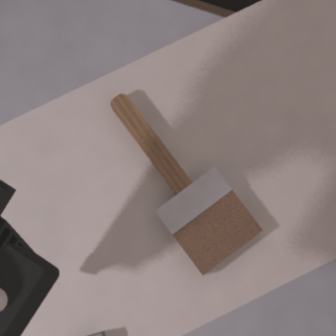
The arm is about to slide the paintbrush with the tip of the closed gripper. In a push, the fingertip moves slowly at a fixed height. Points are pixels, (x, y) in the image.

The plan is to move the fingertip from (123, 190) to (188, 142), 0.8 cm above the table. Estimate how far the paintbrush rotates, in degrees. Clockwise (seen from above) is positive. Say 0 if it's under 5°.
30
